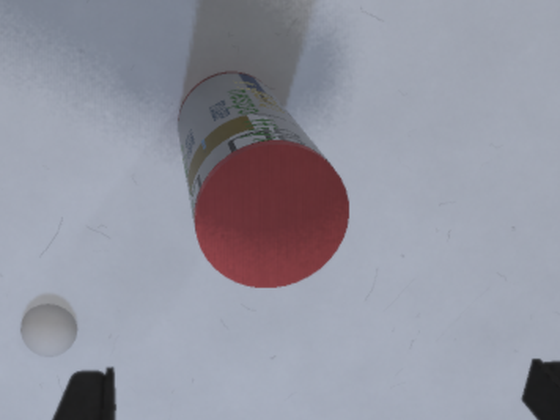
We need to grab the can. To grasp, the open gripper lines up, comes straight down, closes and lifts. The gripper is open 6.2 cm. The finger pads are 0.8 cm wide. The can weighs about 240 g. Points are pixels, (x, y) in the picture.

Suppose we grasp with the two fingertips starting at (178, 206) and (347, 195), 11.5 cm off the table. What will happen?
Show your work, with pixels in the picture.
Way in: clear.
The fingers overlap it by 1.9 cm from their tips.
Width at the pads: 5.2 cm
Once gripped, the pads press on it head-on.
Weight: about 240 g
Center of mass: (246, 162), 0.2 cm horizontally from the middle of where it's gripped
The pads can hold that.
Answer: It's held firmly, and lifts cleanly.
